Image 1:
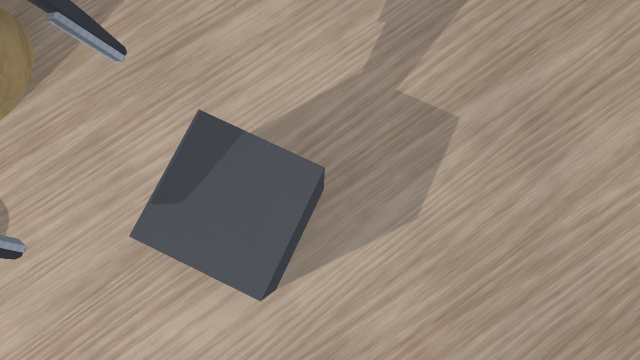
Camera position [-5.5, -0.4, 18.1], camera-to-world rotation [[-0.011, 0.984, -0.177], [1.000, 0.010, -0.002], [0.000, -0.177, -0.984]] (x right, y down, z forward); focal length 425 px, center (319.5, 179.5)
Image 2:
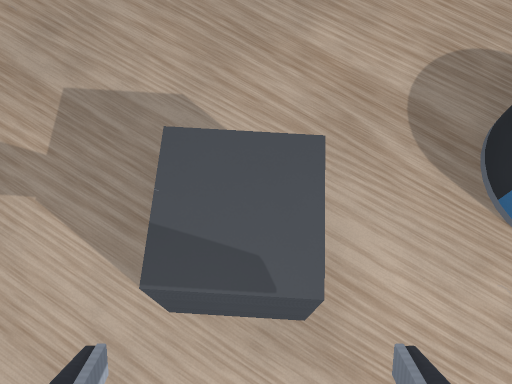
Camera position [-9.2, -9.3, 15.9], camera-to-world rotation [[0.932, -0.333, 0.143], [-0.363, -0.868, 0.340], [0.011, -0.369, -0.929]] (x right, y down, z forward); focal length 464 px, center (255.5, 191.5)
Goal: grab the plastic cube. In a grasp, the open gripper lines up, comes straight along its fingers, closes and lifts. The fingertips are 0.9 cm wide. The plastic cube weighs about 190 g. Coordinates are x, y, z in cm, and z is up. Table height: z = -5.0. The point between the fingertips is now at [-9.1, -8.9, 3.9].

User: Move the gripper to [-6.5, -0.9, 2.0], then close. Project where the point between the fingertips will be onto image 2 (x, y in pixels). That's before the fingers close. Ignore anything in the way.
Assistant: [237, 103]

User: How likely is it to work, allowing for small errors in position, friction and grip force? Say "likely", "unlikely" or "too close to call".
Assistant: unlikely
